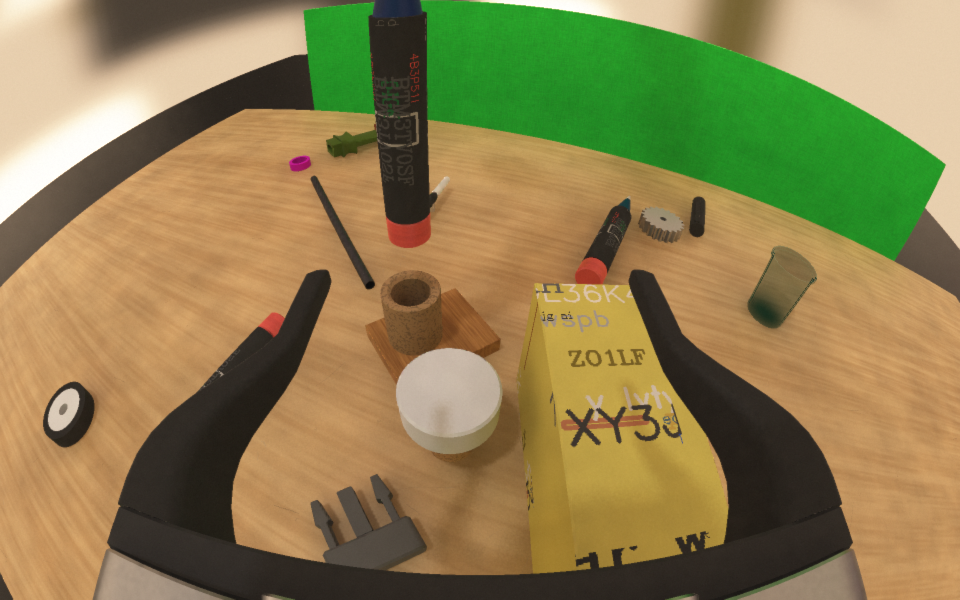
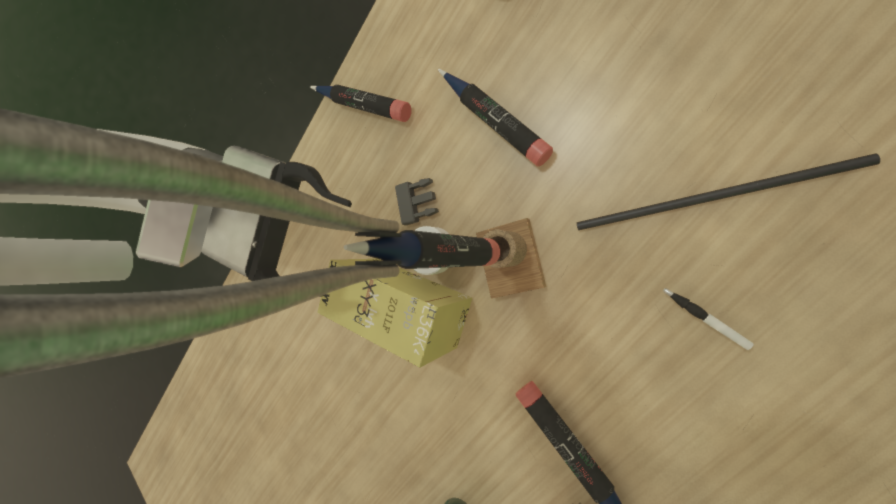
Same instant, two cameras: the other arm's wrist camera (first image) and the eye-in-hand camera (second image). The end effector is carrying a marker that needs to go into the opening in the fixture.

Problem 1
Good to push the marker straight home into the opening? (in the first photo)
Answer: No. Tilt the marker's back end 4° away from the camera, pivoting on its leading end. Shift the marker 2.0 mm left and 3.7 mm toward the camera. Then push it straight in.
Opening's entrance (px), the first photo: [410, 289]
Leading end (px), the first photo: [409, 235]
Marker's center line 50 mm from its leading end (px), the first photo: [402, 127]
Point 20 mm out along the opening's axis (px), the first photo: [407, 255]
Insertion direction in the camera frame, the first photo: [-0.04, 0.71, 0.70]
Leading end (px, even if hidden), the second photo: [487, 252]
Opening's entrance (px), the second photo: [496, 248]
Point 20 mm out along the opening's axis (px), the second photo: [487, 248]
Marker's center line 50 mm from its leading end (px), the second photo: [451, 250]
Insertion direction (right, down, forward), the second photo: [0.45, 0.00, 0.89]
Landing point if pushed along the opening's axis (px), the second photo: [501, 252]
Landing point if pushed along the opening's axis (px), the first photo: [413, 283]
